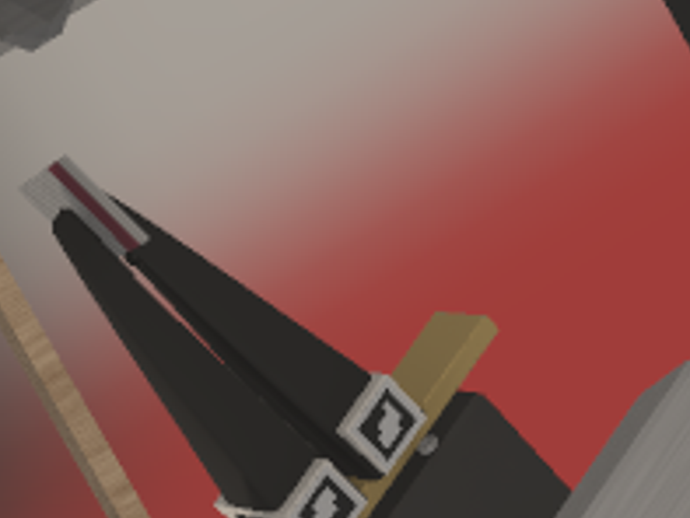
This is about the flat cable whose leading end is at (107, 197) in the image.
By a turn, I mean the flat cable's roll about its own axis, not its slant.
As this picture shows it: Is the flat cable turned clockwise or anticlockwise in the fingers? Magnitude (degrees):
clockwise, 6 degrees

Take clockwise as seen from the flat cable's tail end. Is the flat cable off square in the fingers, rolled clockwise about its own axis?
no

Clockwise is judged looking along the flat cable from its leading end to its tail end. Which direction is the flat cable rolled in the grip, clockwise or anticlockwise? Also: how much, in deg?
clockwise, 6 degrees
